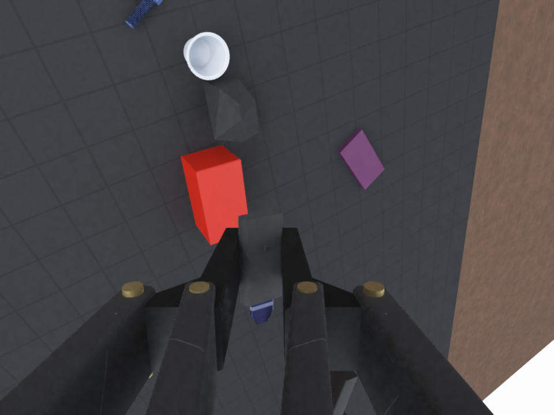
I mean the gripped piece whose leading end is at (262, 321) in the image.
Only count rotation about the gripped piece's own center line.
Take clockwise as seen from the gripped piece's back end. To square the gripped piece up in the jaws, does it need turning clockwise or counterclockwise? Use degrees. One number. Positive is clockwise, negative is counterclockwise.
+30
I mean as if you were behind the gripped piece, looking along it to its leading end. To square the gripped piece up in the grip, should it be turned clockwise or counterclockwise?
Clockwise
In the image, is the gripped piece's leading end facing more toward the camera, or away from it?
Away
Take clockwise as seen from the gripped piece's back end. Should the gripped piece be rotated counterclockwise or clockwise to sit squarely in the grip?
Clockwise
